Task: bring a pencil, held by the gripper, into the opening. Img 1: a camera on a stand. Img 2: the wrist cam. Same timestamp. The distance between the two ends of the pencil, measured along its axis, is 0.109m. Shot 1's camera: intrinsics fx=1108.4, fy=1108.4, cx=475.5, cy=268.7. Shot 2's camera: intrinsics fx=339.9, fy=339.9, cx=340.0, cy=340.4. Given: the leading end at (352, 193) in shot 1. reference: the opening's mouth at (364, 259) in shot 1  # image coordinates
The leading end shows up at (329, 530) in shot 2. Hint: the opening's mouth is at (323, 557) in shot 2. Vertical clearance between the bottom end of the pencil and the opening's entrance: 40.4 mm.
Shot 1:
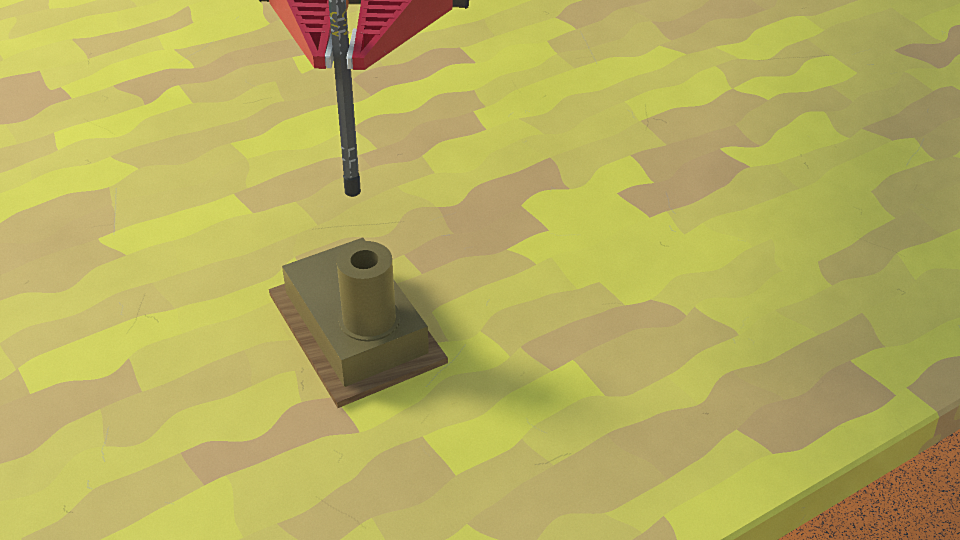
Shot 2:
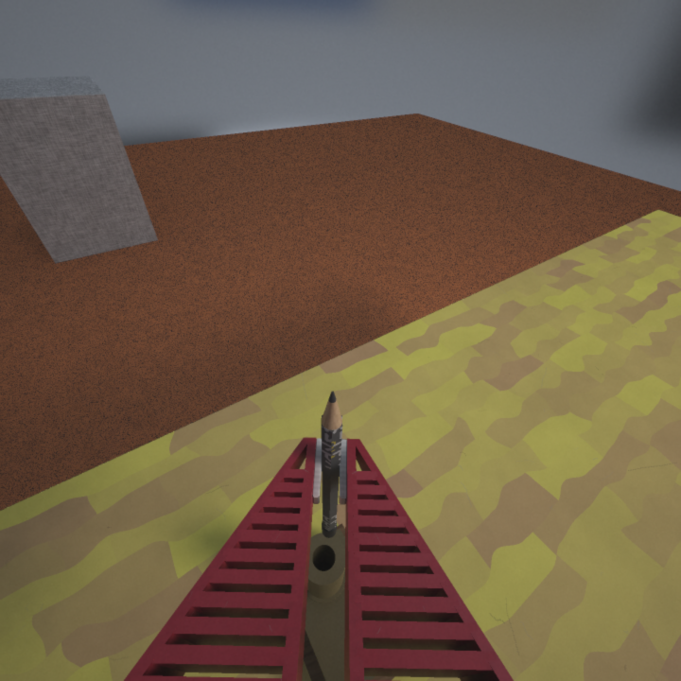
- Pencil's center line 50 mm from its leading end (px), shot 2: (330, 486)
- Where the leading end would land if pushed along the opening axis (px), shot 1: (359, 261)
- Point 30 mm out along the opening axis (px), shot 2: (324, 541)
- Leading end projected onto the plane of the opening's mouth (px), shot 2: (328, 554)
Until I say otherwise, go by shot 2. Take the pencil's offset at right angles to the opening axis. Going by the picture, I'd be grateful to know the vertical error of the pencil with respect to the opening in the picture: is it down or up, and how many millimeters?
Up, 1.7 mm
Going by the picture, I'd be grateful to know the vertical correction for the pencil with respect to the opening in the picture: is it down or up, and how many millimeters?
Down, 1.7 mm
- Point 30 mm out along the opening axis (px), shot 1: (360, 209)
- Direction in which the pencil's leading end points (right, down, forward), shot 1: [-0.01, 0.73, 0.69]
